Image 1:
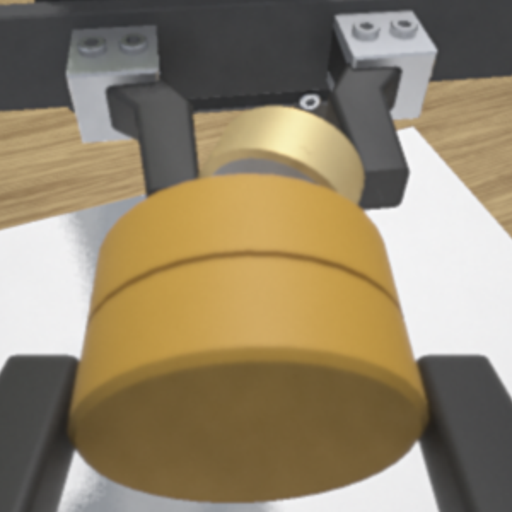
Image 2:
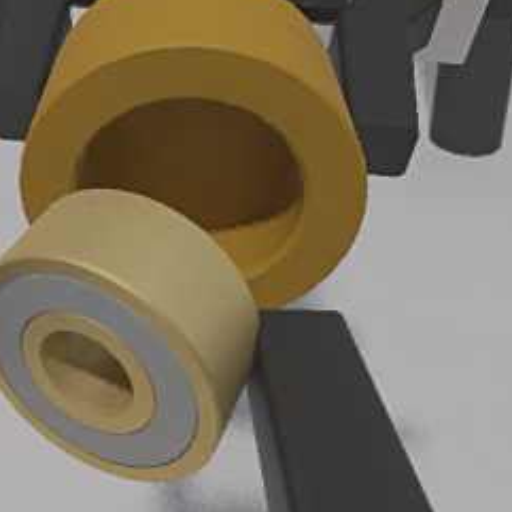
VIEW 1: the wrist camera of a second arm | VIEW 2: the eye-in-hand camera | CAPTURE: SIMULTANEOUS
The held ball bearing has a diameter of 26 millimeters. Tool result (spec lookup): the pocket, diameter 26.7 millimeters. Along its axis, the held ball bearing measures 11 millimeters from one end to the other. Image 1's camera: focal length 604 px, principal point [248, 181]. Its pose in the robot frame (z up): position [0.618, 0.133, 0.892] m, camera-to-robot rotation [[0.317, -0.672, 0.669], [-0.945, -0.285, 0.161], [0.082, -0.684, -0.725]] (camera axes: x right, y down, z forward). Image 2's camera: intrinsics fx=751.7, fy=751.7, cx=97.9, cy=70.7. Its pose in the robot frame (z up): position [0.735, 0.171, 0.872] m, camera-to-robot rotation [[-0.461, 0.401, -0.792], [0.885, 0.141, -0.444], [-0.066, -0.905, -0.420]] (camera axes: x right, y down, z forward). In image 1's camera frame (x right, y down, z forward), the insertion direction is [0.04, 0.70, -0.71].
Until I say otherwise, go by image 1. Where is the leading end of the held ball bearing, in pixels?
[270, 210]
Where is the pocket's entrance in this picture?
[242, 274]
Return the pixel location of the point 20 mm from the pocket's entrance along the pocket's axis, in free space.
[239, 176]
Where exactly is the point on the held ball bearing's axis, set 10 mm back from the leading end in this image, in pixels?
[288, 170]
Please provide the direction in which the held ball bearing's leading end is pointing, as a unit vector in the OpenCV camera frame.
[-0.33, 0.66, -0.67]
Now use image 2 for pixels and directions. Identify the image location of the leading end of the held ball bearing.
[137, 298]
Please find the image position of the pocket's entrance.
[188, 199]
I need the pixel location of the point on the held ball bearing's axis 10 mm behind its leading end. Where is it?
[90, 367]
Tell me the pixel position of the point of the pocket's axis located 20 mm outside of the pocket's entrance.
[185, 329]
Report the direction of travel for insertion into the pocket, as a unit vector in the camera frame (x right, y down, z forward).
[0.12, -0.46, 0.88]
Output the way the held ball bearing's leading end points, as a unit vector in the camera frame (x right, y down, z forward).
[0.47, -0.40, 0.78]
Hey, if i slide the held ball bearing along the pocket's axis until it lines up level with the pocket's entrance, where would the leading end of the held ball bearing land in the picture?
[145, 211]
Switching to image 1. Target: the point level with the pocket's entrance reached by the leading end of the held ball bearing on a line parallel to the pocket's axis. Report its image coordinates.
[276, 283]
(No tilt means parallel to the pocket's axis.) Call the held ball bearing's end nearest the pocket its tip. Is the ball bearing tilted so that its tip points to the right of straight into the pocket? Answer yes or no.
no
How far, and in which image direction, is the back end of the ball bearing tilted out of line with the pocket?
22° to the right
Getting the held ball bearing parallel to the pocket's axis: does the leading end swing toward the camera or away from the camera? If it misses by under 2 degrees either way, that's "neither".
neither
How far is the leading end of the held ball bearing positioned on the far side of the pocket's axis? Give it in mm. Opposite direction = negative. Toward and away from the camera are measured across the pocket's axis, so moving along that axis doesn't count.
2.5
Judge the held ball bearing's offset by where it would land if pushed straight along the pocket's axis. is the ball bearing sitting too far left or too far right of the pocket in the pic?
too far right
